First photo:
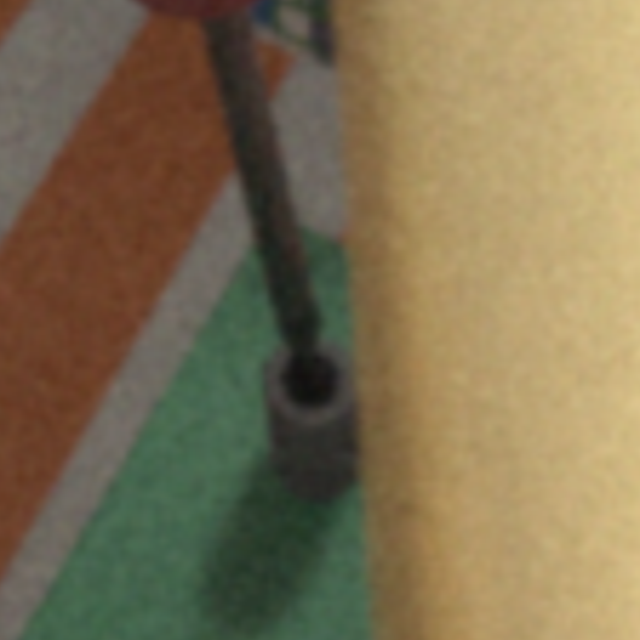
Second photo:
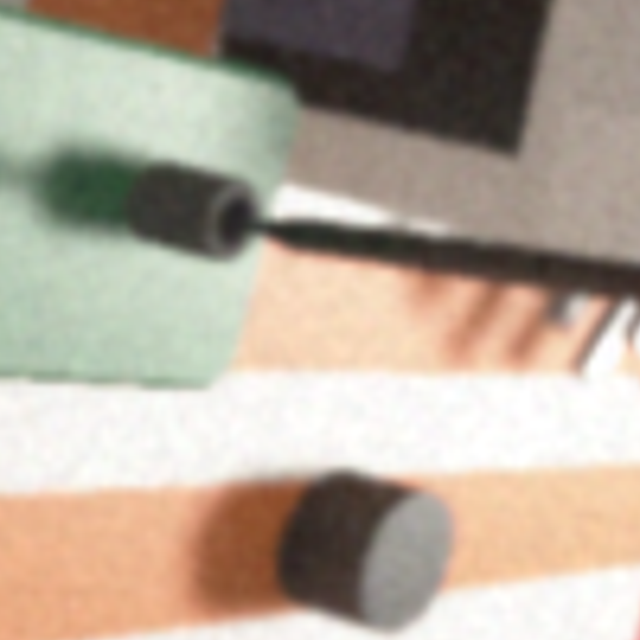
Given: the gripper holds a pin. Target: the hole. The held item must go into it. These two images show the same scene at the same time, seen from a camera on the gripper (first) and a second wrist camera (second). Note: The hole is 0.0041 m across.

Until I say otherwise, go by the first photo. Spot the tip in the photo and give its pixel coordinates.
(310, 370)
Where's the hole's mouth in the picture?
(310, 379)
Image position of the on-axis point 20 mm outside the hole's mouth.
(292, 173)
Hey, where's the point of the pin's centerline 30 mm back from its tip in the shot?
(232, 53)
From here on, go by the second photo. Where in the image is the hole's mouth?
(234, 221)
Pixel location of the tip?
(245, 226)
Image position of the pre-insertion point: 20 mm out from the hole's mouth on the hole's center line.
(458, 279)
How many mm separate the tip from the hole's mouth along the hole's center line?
1.2 mm
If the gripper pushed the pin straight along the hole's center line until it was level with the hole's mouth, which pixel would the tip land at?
(233, 222)
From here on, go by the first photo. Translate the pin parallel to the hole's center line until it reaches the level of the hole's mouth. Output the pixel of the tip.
(311, 382)
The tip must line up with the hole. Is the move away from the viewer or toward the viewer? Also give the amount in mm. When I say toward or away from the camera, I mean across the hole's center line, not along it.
Away, 0.2 mm
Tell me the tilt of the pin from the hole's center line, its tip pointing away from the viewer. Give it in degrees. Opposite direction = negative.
0
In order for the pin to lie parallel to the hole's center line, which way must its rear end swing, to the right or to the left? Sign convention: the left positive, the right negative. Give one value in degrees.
-6
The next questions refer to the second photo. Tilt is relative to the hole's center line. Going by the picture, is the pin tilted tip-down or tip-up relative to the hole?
tip-down
